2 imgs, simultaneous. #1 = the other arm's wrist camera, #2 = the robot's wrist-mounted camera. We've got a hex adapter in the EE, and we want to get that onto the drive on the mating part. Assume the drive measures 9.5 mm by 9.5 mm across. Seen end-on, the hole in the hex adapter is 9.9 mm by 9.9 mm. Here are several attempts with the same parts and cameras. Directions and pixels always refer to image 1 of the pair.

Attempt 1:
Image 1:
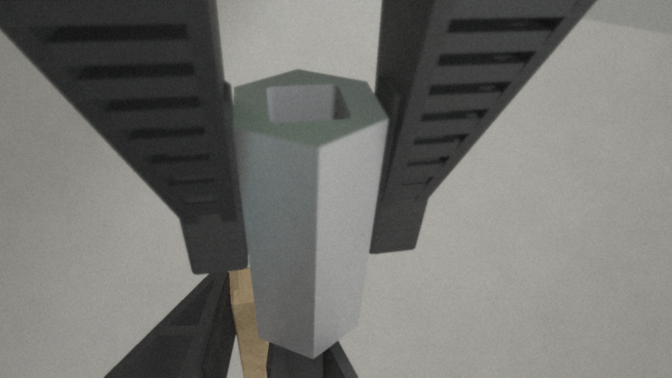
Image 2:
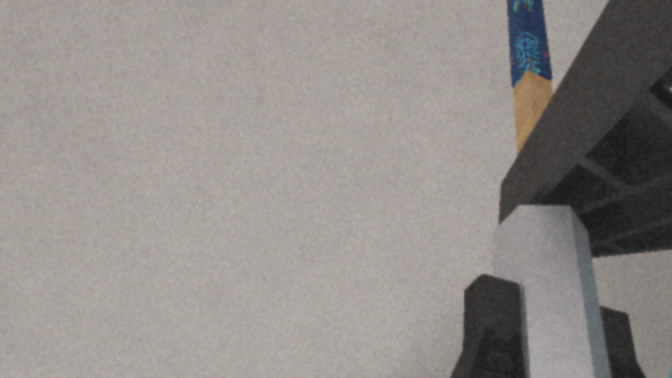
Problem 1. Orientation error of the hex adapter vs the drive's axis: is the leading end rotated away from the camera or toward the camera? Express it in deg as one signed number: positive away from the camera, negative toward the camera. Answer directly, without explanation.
0

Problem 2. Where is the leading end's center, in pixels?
[305, 307]

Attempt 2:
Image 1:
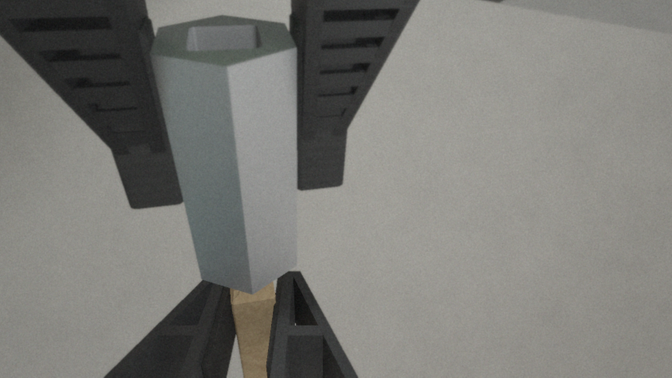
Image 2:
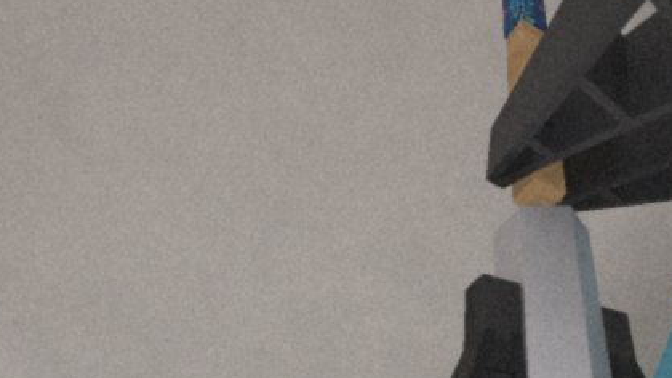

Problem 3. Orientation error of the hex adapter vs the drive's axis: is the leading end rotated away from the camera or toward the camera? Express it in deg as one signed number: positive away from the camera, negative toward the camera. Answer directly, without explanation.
0

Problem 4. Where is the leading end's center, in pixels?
[248, 252]

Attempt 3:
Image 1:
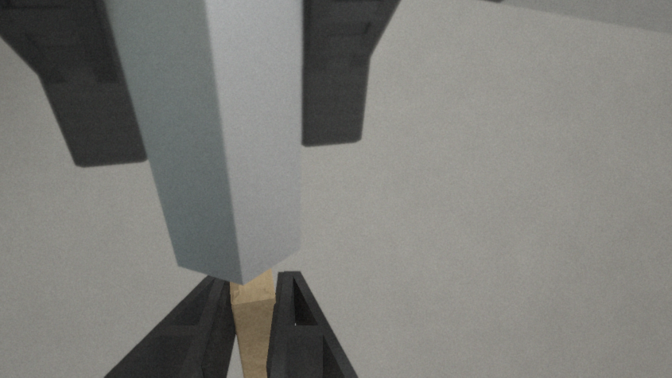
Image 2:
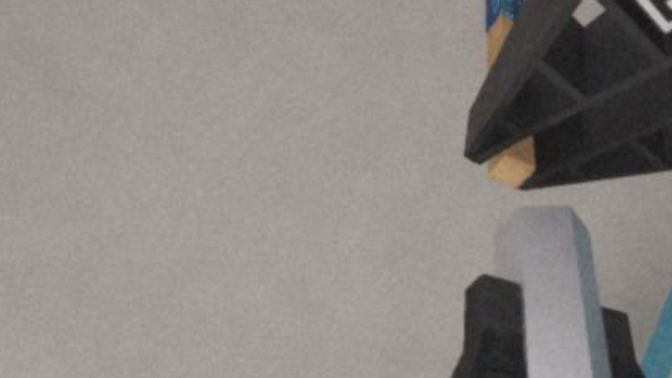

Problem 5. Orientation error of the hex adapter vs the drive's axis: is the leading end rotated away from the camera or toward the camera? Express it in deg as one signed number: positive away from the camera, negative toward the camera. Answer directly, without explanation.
0

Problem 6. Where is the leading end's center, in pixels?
[239, 233]

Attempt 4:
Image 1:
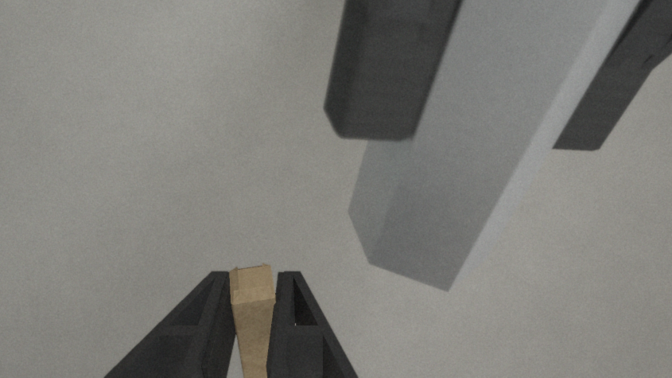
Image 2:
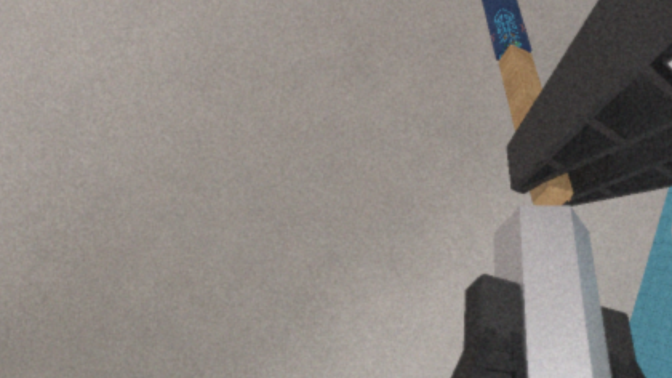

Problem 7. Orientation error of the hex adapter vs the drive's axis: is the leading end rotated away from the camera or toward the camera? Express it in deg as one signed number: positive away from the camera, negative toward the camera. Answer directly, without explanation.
-3

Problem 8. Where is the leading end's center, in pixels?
[414, 236]

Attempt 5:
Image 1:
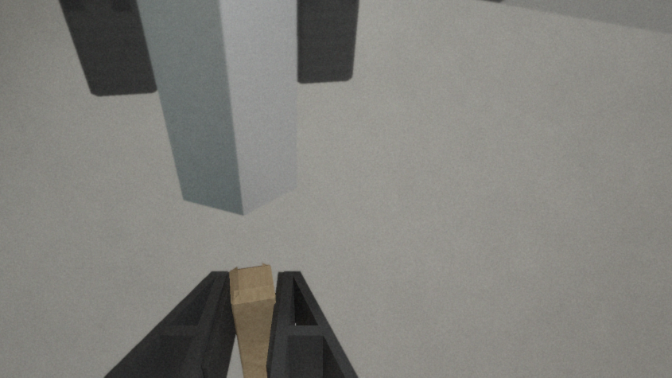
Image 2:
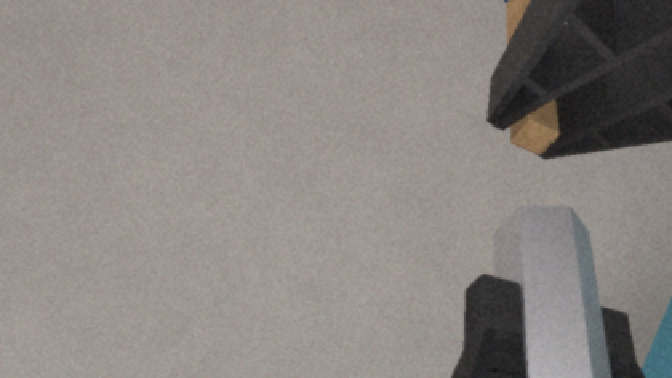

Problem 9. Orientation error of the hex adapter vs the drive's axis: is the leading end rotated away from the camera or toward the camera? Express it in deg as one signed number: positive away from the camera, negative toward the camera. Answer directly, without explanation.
1

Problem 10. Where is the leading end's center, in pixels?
[239, 175]
